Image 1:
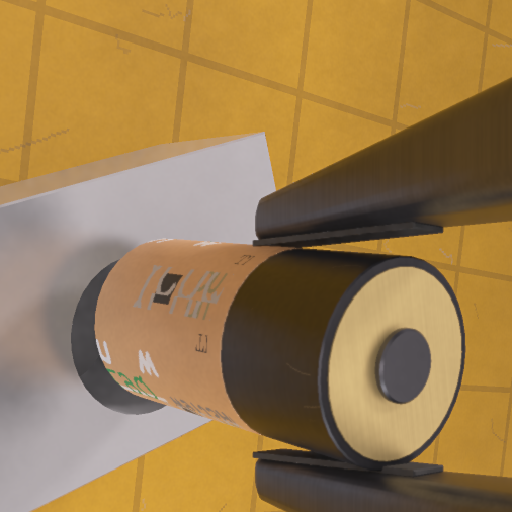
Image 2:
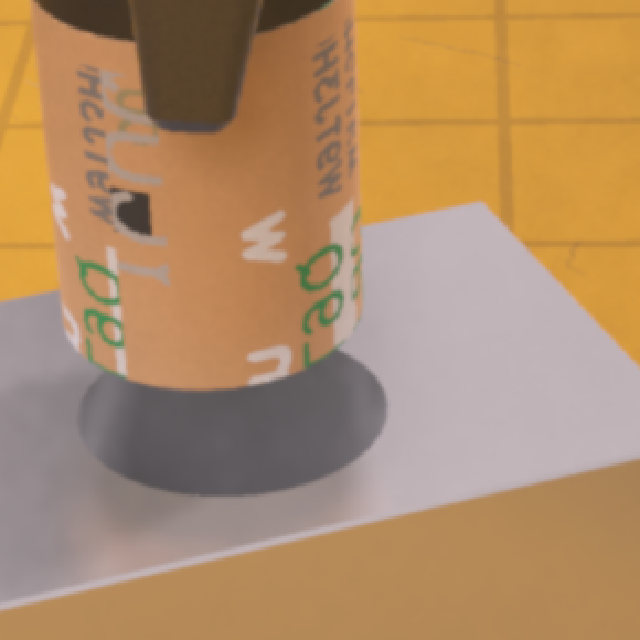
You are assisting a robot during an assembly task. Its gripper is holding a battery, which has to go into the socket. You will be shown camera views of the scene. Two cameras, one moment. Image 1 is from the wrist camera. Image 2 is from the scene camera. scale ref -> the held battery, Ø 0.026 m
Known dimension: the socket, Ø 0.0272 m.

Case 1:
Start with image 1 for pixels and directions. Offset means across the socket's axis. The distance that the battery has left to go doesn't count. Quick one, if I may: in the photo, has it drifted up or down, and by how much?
Up, 3 mm

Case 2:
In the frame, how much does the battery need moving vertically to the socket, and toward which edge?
3 mm, toward the bottom edge

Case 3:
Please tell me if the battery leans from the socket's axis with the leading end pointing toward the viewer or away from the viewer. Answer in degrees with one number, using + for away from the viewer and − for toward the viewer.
0

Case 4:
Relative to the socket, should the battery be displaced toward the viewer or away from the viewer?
Away from the viewer

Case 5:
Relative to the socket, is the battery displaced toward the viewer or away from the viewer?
Toward the viewer

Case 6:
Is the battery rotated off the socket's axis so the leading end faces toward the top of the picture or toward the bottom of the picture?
up

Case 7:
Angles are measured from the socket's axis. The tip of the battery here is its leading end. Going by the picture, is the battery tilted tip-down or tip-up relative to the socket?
tip-up
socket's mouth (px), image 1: [142, 335]
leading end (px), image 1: [164, 319]
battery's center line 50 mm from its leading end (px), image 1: [399, 365]
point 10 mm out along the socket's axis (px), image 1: [176, 340]
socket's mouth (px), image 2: [232, 409]
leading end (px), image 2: [212, 310]
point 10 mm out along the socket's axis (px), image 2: [227, 310]
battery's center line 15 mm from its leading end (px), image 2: [203, 157]
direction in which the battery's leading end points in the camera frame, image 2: [0.06, 0.81, 0.58]
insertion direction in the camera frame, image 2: [0.05, 0.83, 0.55]
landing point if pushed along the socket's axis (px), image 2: [217, 390]
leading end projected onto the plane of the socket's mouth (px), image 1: [136, 315]

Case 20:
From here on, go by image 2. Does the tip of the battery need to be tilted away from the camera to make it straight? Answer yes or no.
no

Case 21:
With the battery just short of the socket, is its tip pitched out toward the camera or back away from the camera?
Back away from the camera
